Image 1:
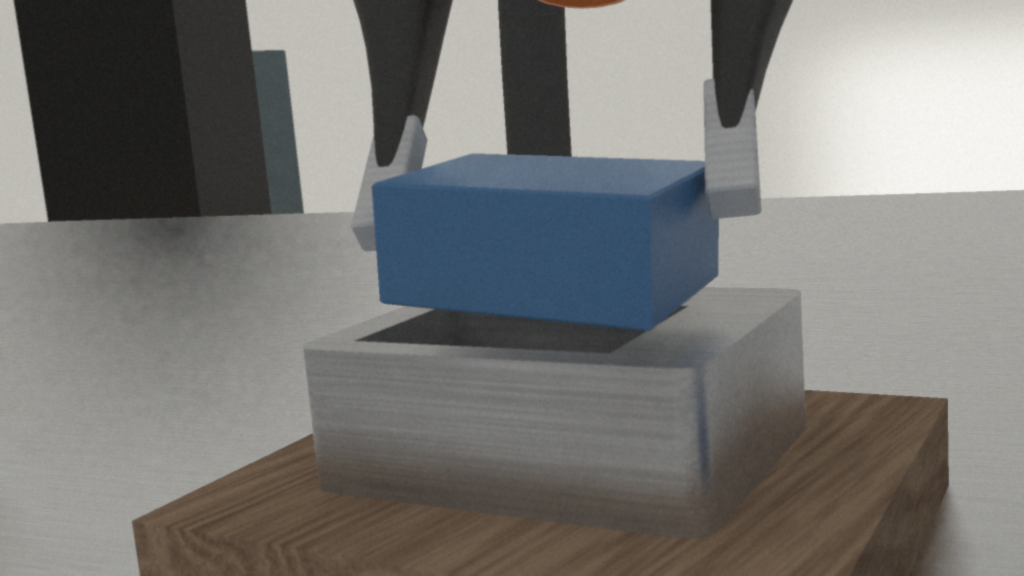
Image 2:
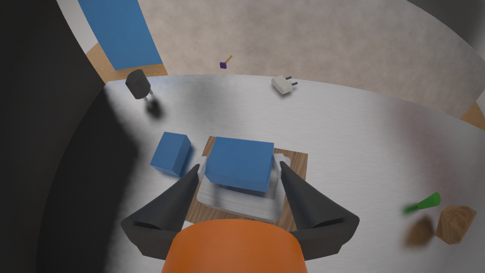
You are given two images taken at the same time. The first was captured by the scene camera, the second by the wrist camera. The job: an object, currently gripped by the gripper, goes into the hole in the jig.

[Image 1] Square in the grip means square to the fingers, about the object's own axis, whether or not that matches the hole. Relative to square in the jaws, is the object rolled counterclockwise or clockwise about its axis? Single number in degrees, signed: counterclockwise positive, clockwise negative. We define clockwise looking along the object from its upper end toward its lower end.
-14
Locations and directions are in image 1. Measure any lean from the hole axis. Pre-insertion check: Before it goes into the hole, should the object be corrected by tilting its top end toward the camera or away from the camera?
Its top end should be tilted 4° away from the camera.
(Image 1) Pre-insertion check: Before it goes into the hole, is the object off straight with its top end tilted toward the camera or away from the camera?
Its top end is tilted 4° toward the camera.
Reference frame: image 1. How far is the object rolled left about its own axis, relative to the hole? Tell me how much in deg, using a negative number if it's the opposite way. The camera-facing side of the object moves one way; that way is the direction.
-2
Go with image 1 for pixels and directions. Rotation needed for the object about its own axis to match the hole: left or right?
left
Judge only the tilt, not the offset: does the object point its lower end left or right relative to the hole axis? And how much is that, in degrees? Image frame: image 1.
2° left
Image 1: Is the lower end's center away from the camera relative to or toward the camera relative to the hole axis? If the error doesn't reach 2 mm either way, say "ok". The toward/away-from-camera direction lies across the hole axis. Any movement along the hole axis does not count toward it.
toward
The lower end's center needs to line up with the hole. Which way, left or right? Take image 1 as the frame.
left
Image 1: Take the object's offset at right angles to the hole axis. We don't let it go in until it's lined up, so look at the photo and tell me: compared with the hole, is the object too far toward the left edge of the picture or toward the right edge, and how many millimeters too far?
Toward the right edge, 6 mm
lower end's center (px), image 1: [552, 291]
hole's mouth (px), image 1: [523, 323]
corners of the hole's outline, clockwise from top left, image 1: [353, 341], [457, 300], [689, 305], [610, 353]
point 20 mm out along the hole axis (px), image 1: [515, 225]
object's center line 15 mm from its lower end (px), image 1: [550, 216]
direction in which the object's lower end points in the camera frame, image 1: [0.04, 0.97, 0.26]
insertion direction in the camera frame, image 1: [0.08, 0.98, 0.18]
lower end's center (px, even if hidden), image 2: [242, 169]
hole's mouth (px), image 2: [250, 175]
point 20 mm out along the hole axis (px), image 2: [249, 167]
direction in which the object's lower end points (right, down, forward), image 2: [0.14, 0.58, 0.80]
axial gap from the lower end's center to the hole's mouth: 0.7 cm
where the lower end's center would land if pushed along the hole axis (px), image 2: [243, 171]
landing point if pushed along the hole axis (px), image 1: [555, 326]
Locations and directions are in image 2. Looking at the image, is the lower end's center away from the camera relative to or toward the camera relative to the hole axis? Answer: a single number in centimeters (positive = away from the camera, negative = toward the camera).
0.5
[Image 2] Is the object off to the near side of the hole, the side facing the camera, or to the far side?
far
